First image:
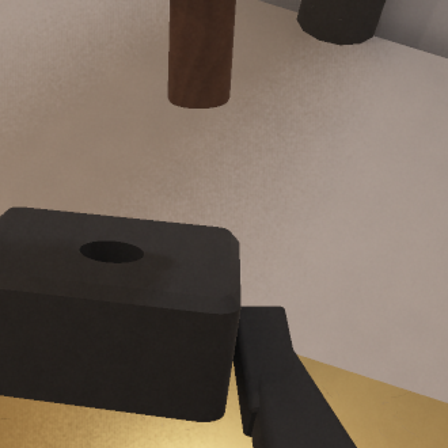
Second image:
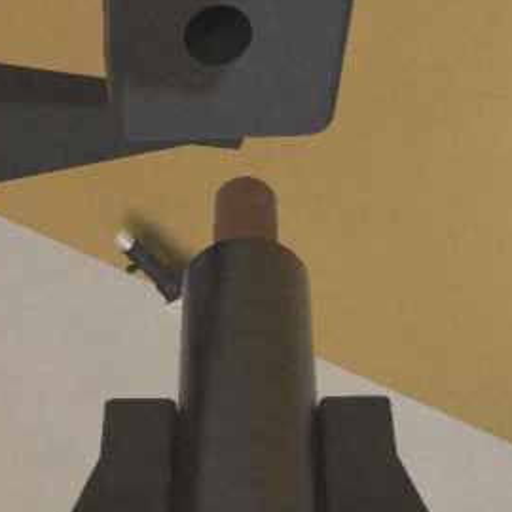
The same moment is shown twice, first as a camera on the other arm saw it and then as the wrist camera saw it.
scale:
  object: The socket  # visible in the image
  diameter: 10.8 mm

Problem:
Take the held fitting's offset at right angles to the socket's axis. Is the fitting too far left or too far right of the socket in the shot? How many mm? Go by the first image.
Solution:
Right, 11.5 mm
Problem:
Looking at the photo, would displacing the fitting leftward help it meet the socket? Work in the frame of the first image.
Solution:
Yes
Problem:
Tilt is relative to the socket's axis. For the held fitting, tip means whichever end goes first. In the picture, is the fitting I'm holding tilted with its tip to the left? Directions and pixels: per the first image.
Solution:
No
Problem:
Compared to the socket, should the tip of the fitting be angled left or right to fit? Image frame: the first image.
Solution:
Left.
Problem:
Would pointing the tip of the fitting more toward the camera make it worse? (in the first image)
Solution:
No
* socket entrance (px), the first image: (111, 251)
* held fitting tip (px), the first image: (198, 99)
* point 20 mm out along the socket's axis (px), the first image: (121, 130)
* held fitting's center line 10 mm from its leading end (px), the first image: (201, 32)
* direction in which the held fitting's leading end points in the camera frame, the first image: [0.04, 0.84, 0.53]
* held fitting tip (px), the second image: (245, 200)
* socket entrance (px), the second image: (218, 35)
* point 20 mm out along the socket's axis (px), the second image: (235, 116)
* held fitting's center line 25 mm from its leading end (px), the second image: (246, 313)
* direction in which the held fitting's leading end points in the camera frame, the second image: [0.00, -0.75, 0.66]
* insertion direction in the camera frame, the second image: [-0.14, -0.79, 0.59]
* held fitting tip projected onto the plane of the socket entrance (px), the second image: (223, 96)
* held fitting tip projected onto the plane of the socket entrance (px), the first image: (180, 255)
